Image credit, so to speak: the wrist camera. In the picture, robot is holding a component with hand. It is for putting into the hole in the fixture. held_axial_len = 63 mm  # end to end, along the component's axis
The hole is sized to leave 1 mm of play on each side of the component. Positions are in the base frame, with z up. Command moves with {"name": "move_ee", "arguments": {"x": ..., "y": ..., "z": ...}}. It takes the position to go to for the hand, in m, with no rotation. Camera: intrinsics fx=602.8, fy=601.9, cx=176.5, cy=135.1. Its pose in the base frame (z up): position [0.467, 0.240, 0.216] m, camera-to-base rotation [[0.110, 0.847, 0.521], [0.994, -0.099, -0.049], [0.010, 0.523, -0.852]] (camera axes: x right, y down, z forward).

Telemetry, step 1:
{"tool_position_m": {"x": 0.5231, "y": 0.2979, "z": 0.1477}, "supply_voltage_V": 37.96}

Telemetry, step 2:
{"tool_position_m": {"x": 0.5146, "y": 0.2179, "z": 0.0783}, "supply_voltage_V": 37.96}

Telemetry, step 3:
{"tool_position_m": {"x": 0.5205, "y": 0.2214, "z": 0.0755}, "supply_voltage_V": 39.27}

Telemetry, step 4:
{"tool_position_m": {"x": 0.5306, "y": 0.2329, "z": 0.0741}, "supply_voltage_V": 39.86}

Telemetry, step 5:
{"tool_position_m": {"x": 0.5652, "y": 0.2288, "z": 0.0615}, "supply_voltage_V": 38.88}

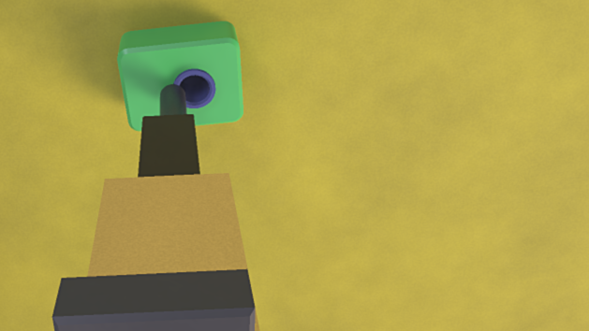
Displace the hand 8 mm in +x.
{"name": "move_ee", "arguments": {"x": 0.5732, "y": 0.2288, "z": 0.0615}}

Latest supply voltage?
38.88 V

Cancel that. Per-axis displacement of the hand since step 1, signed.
{"x": 0.0421, "y": -0.0691, "z": -0.0862}

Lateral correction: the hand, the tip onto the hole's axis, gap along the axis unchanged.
{"name": "move_ee", "arguments": {"x": 0.5639, "y": 0.2369, "z": 0.0615}}
